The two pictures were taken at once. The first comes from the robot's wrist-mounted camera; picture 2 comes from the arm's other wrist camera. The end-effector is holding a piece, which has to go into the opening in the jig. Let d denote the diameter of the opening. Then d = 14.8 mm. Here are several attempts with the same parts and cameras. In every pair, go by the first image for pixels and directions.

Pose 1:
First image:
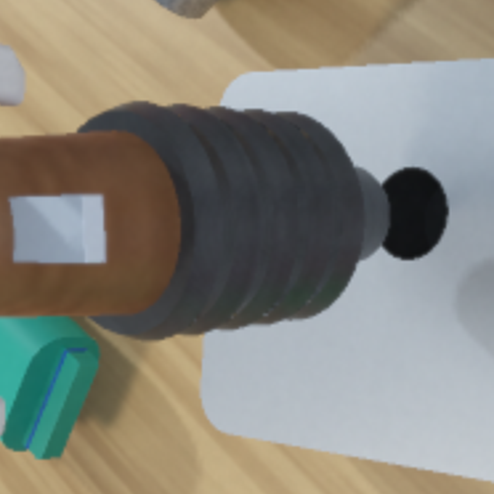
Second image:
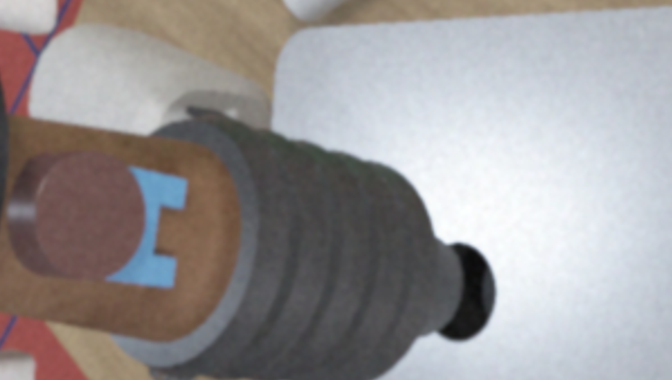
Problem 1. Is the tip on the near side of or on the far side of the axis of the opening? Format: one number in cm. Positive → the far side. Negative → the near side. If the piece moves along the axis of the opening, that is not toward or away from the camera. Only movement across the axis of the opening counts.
0.25
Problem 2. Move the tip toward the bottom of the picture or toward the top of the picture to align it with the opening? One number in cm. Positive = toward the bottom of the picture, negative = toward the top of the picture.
-0.13
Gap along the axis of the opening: 1.05 cm

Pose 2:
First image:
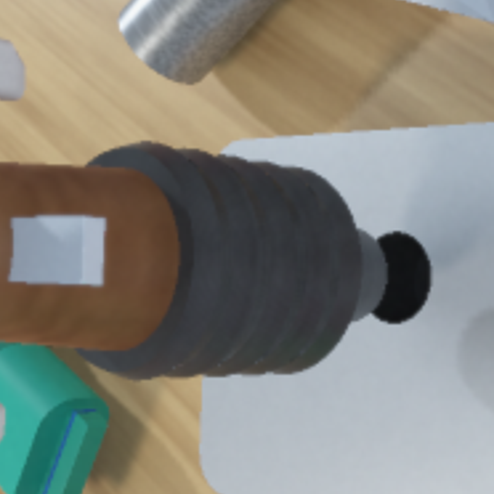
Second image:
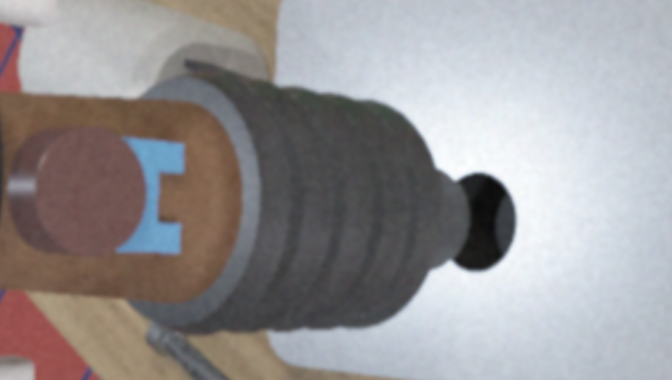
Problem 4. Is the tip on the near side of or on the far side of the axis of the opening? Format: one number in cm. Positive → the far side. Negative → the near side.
0.00
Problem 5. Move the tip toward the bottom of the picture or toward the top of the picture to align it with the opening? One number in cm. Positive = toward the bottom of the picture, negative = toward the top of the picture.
0.00
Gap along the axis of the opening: 1.05 cm
